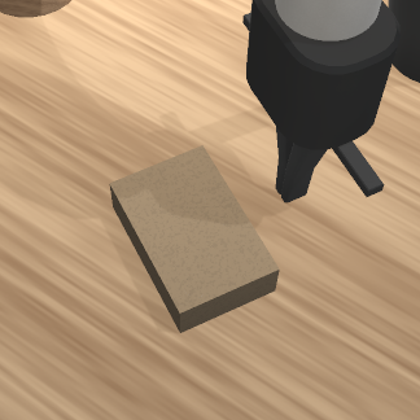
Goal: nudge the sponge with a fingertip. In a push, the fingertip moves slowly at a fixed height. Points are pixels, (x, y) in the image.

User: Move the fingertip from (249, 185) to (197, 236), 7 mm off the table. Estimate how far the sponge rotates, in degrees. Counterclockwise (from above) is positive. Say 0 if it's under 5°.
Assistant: 0
